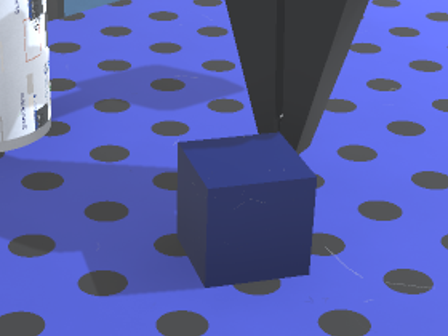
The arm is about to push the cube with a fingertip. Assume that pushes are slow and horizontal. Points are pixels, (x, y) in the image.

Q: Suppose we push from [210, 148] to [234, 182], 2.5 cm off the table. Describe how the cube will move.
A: It slides along with almost no turn.
